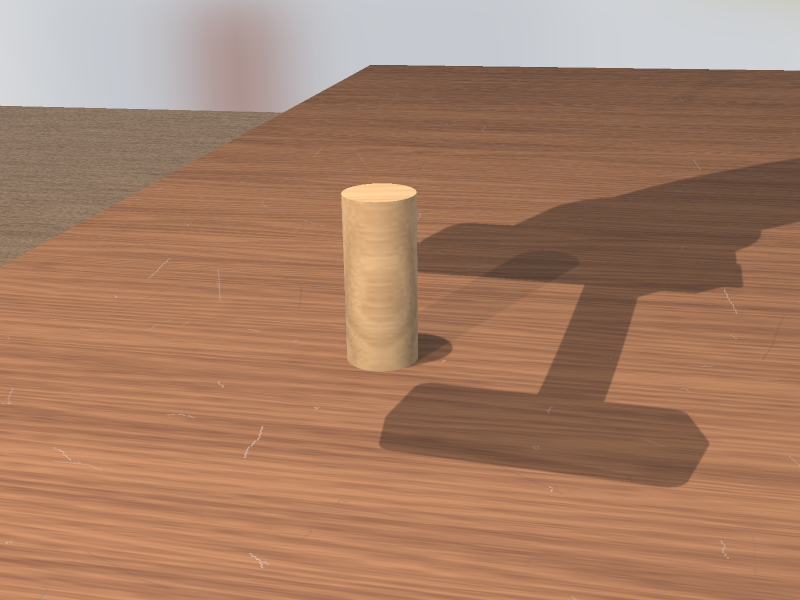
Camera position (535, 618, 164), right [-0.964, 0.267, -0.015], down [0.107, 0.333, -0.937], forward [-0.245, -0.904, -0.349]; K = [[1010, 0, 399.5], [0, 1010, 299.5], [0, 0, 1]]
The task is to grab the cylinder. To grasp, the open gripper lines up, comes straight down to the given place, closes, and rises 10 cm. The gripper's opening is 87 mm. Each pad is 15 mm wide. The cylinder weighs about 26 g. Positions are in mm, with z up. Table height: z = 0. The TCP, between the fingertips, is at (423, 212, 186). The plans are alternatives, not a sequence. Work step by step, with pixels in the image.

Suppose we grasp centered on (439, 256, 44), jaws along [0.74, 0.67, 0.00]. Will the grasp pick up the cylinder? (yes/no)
Open fingertips: (329, 284) and (451, 225)
Their height above the table: 44 mm
Way in: clear.
The fingers overlap it by 24 mm from their tips.
Width at the pads: 28 mm
Once gripped, the pads press on it head-on.
Weight: about 26 g
Center of mass: (380, 277), 5 mm horizontally from the middle of where it's gripped
The pads can hold that.
Answer: yes

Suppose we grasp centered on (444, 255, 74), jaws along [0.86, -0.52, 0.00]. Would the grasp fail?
Open fingertips: (272, 170) and (493, 181)
Their height above the table: 74 mm
Way in: clear.
Between the pads: nothing. They close 6 mm short of it.
Answer: Yes
